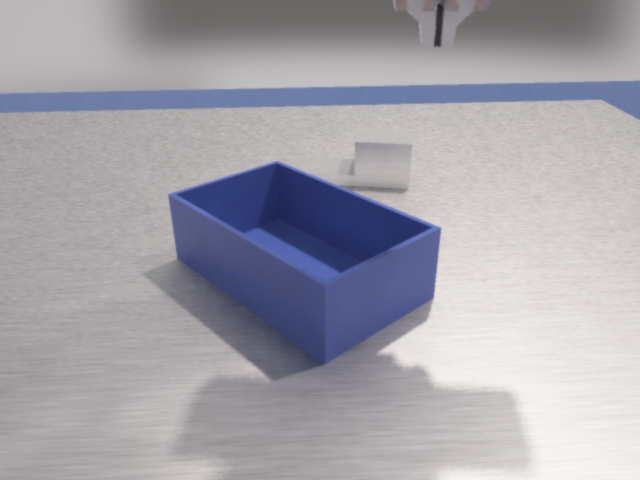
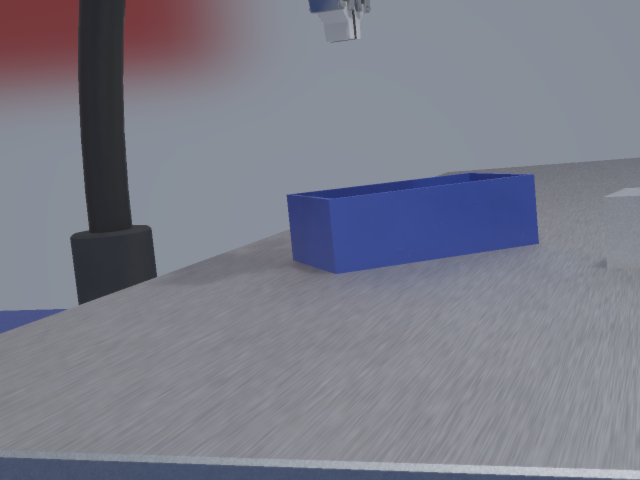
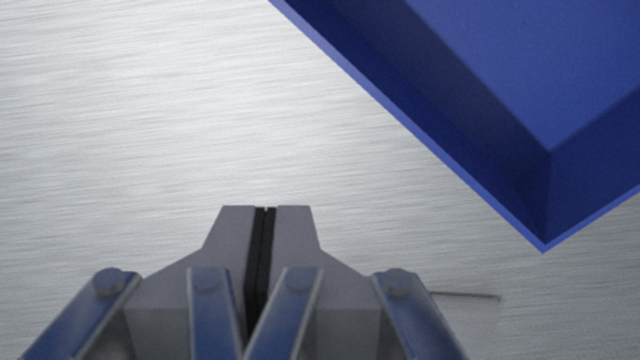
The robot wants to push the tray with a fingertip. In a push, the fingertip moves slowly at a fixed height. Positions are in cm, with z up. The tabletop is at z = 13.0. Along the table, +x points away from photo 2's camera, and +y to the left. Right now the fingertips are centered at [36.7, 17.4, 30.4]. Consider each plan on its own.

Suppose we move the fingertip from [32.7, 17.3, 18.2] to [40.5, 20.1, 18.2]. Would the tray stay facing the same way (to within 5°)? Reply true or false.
false

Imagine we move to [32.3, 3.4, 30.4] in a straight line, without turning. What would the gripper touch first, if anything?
Nothing

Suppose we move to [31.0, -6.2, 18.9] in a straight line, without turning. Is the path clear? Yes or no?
Yes

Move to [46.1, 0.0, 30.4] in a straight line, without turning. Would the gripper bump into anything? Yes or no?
No
